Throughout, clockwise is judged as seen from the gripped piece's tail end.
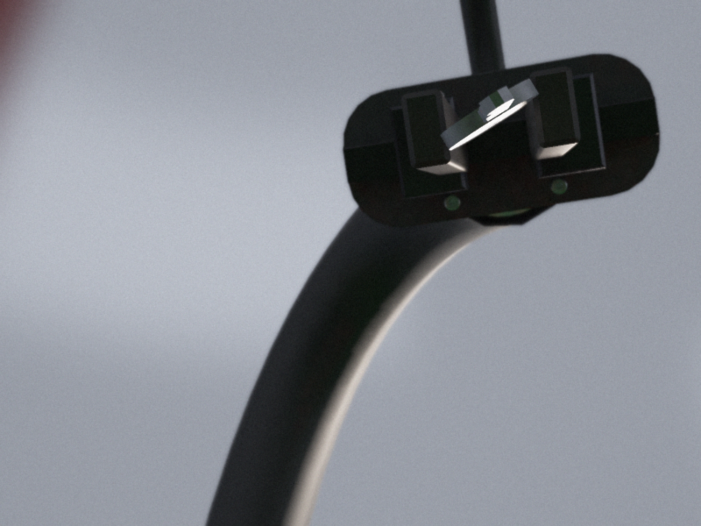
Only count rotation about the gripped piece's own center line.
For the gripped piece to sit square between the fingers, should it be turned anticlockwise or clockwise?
Anticlockwise
